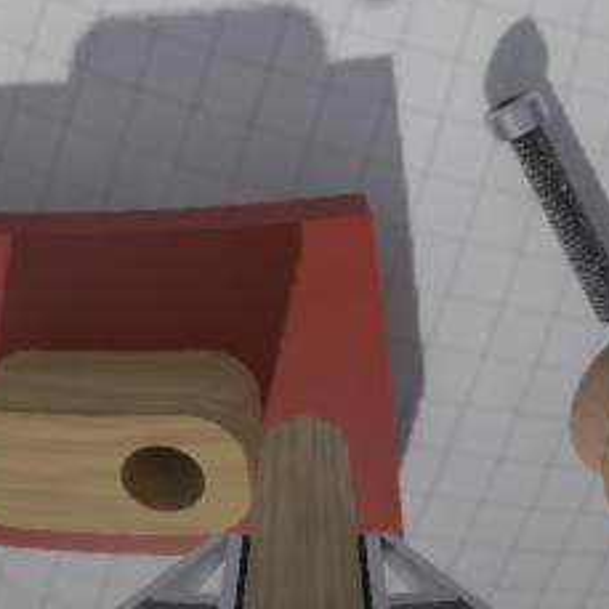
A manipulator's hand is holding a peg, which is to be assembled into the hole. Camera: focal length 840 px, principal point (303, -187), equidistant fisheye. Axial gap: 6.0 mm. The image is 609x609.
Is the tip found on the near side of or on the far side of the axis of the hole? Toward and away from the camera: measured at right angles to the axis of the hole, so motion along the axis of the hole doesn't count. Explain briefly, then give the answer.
Tip at (304, 451), hole at (162, 479)
Gap along the axis ≈ 6.0 mm
Pushed straight in, it lands at (304, 433)
Its miss has a component of 67.9 px to the near side
Scale that way ≈ 5.27 px/mm
Offset = 67.9 / 5.27 = 12.9 mm
Answer: near side
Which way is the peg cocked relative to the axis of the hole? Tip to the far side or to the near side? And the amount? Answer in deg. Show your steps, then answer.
If it were straight, the peg would be seen about 28° from end-on
It's seen about 28° from end-on
Its rear end leans 28 - 28 = 0°
Answer: 0°
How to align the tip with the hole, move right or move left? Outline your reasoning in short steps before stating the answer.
Tip at (304, 451), hole at (162, 479)
Gap along the axis ≈ 6.0 mm
Pushed straight in, it lands at (304, 433)
Its miss has a component of 132.0 px right
Scale that way ≈ 6.68 px/mm
Offset = 132.0 / 6.68 = 19.8 mm
Answer: left
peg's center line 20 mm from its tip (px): (304, 521)
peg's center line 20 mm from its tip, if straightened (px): (304, 522)
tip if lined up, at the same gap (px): (156, 497)
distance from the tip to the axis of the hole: 23.6 mm
